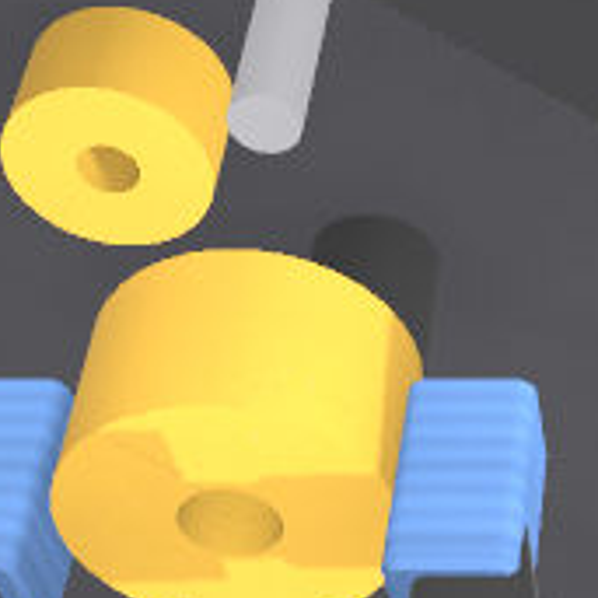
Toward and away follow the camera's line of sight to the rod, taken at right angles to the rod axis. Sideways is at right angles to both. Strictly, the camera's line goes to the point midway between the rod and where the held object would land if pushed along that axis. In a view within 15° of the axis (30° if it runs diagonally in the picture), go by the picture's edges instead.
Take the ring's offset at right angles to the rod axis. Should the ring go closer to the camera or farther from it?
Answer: Closer
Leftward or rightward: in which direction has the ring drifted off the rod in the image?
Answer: Rightward
